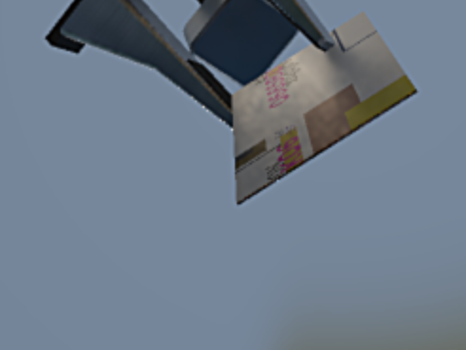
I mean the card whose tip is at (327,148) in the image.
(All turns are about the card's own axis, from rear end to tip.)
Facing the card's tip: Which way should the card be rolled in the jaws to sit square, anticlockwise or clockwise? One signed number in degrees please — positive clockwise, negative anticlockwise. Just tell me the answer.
-19
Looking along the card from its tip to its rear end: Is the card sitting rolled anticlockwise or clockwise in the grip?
Clockwise
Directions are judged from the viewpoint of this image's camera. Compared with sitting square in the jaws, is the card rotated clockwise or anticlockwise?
Clockwise
